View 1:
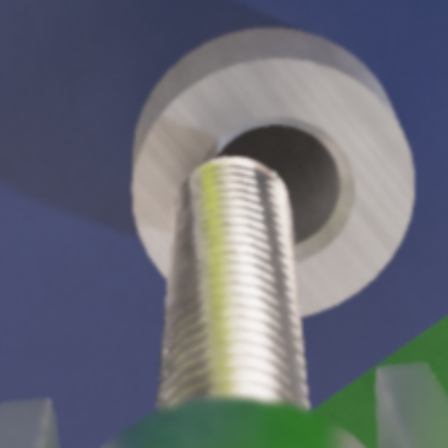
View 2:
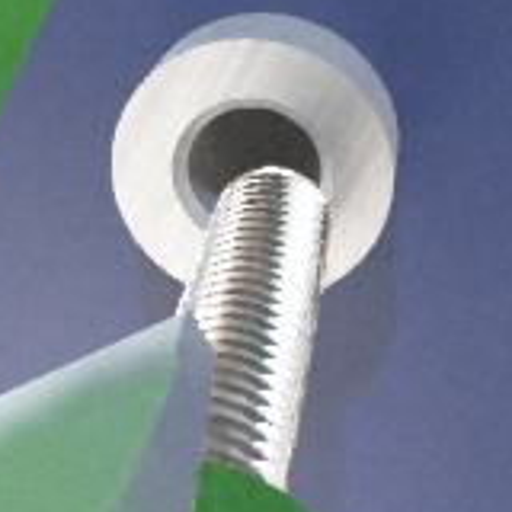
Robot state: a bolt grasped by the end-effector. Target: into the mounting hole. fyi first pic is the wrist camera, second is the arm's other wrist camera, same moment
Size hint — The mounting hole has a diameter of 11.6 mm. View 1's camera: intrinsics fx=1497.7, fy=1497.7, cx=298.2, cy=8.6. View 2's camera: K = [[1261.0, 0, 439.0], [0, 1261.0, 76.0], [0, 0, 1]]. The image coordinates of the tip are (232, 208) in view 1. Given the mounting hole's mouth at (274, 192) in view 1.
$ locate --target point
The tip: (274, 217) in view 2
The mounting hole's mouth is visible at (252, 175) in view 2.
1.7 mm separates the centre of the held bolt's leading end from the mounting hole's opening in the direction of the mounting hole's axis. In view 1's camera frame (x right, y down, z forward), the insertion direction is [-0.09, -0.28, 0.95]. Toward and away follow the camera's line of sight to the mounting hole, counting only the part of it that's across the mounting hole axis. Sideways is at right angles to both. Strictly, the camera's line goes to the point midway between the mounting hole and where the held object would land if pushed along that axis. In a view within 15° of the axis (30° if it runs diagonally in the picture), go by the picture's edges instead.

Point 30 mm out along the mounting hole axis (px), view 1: (310, 373)
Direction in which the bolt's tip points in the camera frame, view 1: [-0.04, -0.29, 0.96]
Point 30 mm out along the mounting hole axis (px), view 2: (176, 351)
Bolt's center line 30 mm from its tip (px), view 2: (218, 430)
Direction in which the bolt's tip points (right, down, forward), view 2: [-0.01, -0.34, 0.94]
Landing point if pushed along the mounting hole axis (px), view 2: (277, 209)
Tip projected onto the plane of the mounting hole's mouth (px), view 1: (231, 200)

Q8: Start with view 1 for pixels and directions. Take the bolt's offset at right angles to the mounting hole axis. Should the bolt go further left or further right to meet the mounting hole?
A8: right

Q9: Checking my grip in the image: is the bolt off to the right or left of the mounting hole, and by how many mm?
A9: Left, 3.8 mm

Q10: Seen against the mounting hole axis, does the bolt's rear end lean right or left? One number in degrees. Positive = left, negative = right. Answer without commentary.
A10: +3

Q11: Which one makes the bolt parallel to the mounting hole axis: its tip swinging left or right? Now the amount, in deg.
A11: Left, 3 degrees

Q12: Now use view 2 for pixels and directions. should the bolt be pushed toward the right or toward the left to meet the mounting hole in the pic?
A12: toward the left

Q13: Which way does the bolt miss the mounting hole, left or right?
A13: right
